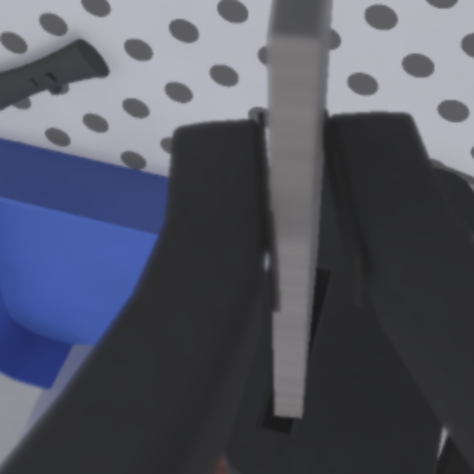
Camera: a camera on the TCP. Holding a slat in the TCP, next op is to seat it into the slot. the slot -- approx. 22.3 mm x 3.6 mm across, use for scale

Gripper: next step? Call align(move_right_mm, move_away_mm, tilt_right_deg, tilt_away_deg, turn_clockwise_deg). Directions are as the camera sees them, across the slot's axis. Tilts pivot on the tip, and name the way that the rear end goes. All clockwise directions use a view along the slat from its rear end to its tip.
align(0.1, 0.2, -1, 0, 9)
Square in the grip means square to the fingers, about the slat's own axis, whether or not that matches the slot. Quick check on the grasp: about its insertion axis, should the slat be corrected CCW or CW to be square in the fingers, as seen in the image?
CCW
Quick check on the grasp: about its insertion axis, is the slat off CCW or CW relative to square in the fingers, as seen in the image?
CW
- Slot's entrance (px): (297, 344)
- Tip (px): (297, 328)
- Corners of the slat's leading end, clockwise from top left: (293, 247), (317, 249), (301, 418), (275, 415)
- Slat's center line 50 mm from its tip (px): (303, 114)
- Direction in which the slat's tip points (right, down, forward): [-0.04, 0.58, 0.82]
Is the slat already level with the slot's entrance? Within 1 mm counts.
No
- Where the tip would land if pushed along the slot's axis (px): (297, 345)
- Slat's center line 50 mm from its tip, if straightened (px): (293, 115)
